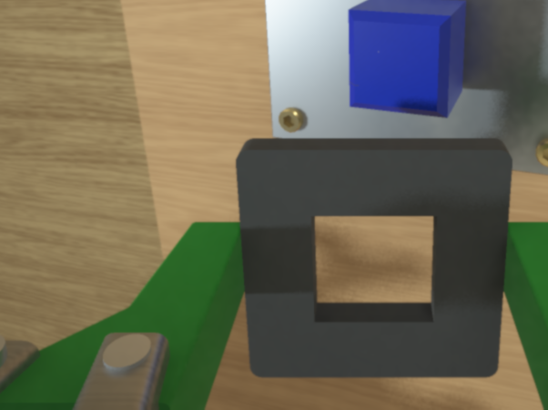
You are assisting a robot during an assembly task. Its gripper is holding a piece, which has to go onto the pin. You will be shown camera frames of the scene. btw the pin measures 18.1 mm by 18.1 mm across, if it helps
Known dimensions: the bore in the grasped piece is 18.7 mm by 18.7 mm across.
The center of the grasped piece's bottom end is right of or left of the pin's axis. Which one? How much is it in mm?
right, 1 mm
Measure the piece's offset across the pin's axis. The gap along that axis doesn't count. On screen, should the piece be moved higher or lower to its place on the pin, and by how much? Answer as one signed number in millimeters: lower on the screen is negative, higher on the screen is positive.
+27 mm
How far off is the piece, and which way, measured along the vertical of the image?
27 mm toward the bottom
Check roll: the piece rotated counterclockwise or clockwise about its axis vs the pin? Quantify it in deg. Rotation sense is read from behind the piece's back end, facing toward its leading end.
0°
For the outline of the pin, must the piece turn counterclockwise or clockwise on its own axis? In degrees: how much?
0°
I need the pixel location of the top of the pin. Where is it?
(395, 66)
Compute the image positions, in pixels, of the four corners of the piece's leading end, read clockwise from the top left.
(241, 137), (506, 137), (491, 355), (256, 355)
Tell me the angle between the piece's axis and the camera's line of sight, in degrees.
34°
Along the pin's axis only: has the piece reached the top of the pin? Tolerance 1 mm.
no
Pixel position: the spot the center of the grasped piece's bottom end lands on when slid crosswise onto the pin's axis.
(367, 92)
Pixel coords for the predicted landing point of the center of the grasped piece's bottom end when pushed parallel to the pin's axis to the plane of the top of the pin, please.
(398, 207)
